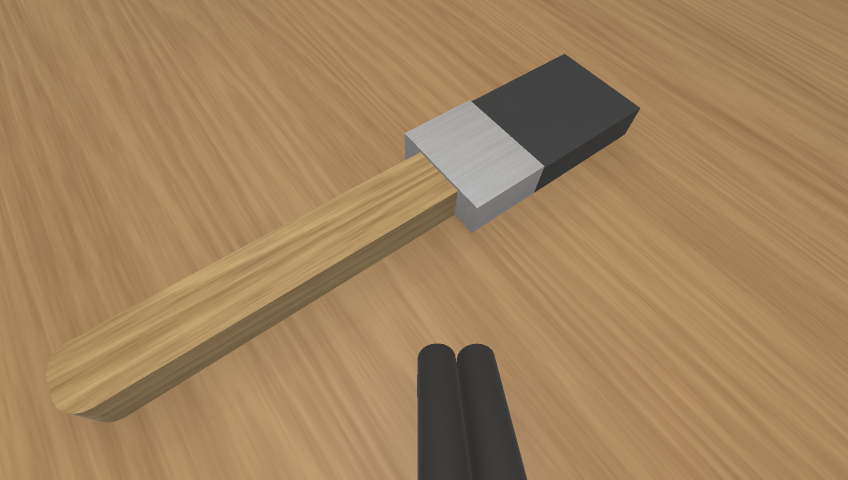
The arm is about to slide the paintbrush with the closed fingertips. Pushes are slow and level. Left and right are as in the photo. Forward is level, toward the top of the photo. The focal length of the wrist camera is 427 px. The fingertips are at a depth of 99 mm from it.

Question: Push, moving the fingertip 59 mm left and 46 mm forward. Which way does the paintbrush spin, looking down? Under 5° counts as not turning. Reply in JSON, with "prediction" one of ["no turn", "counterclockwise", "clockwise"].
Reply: {"prediction": "clockwise"}

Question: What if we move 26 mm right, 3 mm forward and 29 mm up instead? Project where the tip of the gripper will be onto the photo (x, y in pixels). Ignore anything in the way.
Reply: [614, 305]

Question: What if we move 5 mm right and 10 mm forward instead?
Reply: [472, 320]

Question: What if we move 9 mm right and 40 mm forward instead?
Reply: [482, 221]
